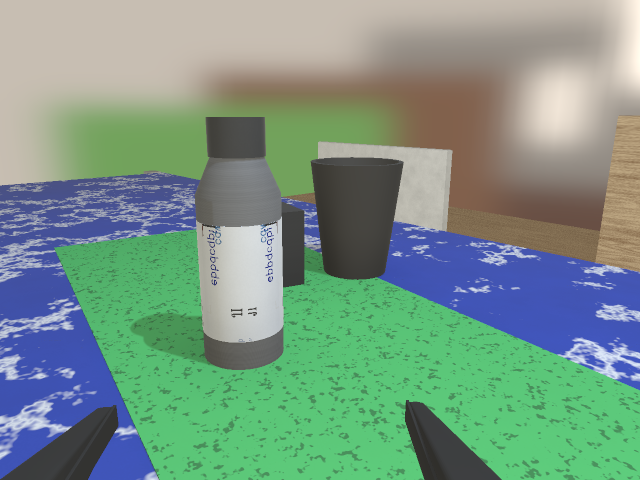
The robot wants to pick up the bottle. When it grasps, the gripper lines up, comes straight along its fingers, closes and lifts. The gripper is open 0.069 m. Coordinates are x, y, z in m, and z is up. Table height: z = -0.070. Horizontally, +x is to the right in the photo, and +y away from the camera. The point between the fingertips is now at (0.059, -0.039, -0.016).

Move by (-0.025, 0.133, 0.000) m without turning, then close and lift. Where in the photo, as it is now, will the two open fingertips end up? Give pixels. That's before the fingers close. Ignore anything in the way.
(174, 256) and (311, 255)

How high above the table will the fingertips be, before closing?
0.053 m

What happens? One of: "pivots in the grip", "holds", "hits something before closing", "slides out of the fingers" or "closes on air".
holds

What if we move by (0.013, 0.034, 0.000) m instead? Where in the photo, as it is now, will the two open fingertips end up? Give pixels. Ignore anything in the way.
(204, 348) and (428, 345)
